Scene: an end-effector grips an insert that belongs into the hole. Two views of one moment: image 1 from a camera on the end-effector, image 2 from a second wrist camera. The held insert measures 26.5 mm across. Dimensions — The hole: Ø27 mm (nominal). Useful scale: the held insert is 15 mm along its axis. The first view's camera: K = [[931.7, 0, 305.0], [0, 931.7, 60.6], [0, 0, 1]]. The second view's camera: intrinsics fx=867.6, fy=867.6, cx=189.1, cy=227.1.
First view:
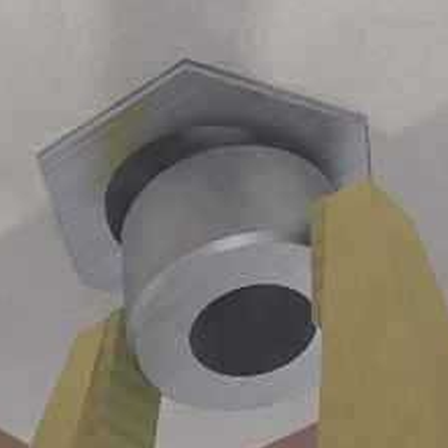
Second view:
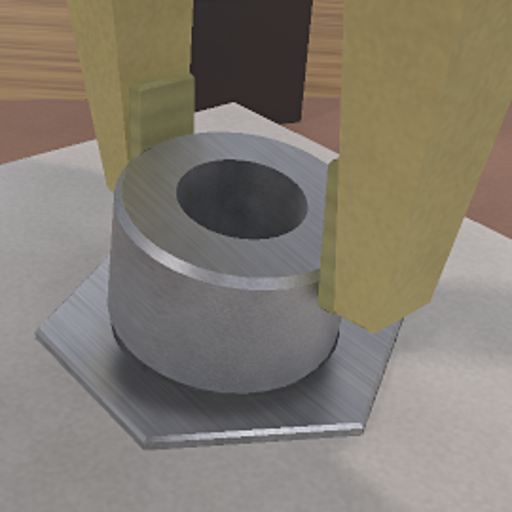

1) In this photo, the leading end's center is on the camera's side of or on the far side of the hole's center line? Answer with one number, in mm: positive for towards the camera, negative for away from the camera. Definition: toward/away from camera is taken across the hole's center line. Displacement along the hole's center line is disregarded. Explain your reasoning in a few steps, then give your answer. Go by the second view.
The second view: leading end at [223, 303], hole at [224, 318]
The first view: leading end at [233, 235], hole at [216, 210]
Let g be the gap along the axis, d the offset away from the second view's camera, and s the offset to the right in the second view
s ≈ -0.3 mm
In the second view it looks 1.7 mm out along the axis: 0.81 g + 0.59 d = 1.7
In the first view it looks 2.1 mm across the axis (right is positive): -1.0 d + 0.02 s = 2.1
Solving: g = 3.6 mm, d = -2.1 mm
Answer: 2.1
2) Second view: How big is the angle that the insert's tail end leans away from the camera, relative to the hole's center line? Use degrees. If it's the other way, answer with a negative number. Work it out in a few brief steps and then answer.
Leading end at [223, 303]
10 mm back along its center line: [235, 235]
If it were straight, that would be at [227, 227]
The difference has a component of 6.6 px towards the camera
At about 4.66 px/mm, that's 6.6 / 4.66 = 1.4 mm
Its tail end leans asin(1.4 / 10) = 8° that way, so its leading end points away from the camera
Answer: -8
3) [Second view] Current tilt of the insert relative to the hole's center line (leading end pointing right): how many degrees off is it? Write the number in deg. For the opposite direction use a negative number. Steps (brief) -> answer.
Leading end at [223, 303]
10 mm back along its center line: [235, 235]
If it were straight, that would be at [227, 227]
The difference has a component of 8.0 px right
At about 9.28 px/mm, that's 8.0 / 9.28 = 0.9 mm
Its tail end leans asin(0.9 / 10) = 5° that way, so its leading end points left
Answer: -5
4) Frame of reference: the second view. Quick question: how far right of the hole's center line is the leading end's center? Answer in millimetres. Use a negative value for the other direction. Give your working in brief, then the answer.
Leading end at [223, 303], hole at [224, 318]
Gap along the axis ≈ 3.7 mm
Pushed straight in, it lands at [221, 329]
Its miss has a component of 2.5 px left
Scale that way ≈ 8.52 px/mm
Offset = 2.5 / 8.52 = 0.3 mm
Answer: -0.3
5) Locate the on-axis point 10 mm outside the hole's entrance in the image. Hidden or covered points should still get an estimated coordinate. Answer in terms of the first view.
[214, 274]
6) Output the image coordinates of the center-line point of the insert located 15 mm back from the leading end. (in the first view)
[254, 330]
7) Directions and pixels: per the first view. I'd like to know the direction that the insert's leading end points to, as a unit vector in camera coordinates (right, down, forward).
[-0.21, -0.52, 0.83]
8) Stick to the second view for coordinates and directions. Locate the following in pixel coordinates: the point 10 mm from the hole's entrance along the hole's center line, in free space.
[229, 246]
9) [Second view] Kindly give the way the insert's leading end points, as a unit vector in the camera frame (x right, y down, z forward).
[-0.10, 0.78, 0.62]
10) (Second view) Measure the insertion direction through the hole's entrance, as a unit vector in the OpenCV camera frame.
[-0.03, 0.87, 0.50]
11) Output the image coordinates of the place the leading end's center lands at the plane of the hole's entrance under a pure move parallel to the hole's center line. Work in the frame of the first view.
[234, 213]
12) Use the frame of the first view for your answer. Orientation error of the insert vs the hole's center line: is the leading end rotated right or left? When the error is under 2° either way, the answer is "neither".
left
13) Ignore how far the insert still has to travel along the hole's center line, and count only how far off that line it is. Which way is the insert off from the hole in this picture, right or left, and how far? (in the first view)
Right, 2.1 mm
